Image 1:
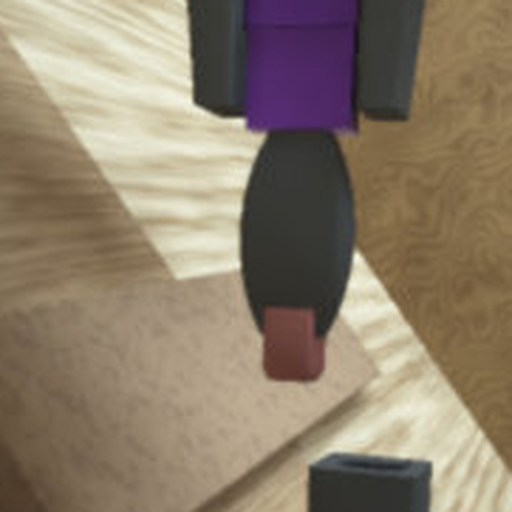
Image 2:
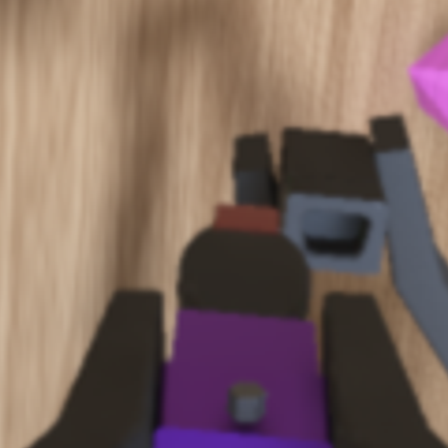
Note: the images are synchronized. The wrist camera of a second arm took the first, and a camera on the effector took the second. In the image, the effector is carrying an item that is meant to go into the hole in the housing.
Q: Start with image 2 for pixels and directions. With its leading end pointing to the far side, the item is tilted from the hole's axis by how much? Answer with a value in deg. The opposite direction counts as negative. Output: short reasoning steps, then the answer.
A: If it were straight, the item would be seen about 23° from end-on
It's seen about 21° from end-on
Its rear end leans 23 - 21 = 2° to the near side, so its leading end points to the far side
Answer: +2
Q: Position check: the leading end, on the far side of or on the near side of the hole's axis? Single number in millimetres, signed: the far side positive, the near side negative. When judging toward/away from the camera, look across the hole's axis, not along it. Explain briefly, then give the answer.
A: Image 2: leading end at (244, 220), hole at (334, 235)
Image 1: leading end at (290, 380), hole at (372, 463)
Let g be the gap along the axis, d the offset away from image 2's camera, and s the offset to the right in image 2
s ≈ -9.8 mm
In image 2 it looks -3.0 mm out along the axis: 0.4 g + 0.91 d + 0.07 s = -3.0
In image 1 it looks 8.7 mm out along the axis: 0.98 g - 0.2 d - 0.01 s = 8.7
Solving: g = 7.6 mm, d = -5.9 mm
Answer: -5.9
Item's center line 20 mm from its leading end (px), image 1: (298, 198)
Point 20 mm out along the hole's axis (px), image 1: (380, 271)
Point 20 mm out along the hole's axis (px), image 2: (347, 317)
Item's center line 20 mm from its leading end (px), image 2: (243, 299)
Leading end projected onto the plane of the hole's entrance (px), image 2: (244, 193)
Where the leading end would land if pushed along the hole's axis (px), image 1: (288, 448)
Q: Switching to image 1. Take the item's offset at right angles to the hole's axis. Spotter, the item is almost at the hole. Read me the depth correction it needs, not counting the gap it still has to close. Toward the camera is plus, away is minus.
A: +6.8 mm
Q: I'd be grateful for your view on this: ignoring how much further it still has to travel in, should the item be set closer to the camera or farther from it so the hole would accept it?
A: closer
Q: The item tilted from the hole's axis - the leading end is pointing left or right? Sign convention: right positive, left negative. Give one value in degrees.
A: 0
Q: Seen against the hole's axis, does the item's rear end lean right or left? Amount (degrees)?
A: 0°
